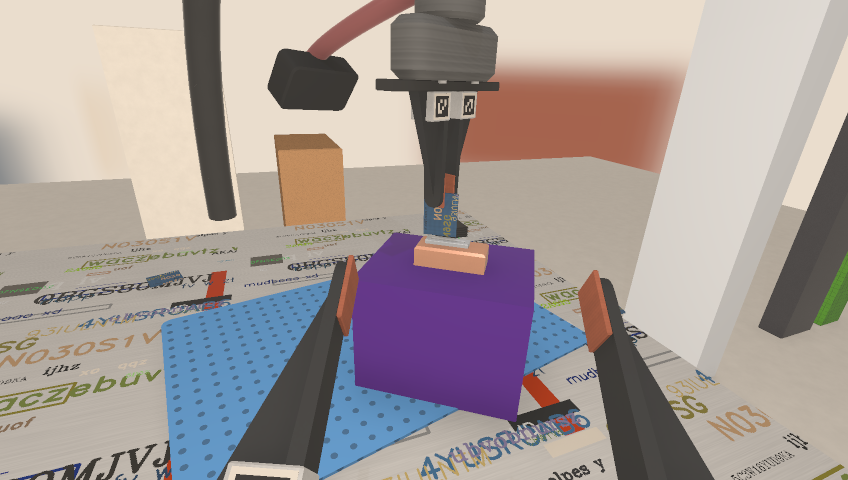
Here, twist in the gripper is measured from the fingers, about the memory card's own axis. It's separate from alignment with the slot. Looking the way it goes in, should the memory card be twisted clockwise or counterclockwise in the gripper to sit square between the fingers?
It should be twisted clockwise in the gripper.
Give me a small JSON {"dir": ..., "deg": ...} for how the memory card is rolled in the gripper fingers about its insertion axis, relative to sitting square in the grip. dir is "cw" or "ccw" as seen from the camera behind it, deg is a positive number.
{"dir": "ccw", "deg": 28}
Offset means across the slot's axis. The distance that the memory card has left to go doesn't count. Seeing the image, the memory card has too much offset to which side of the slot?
The left
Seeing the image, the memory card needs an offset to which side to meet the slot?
The right
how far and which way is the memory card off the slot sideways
6 mm left
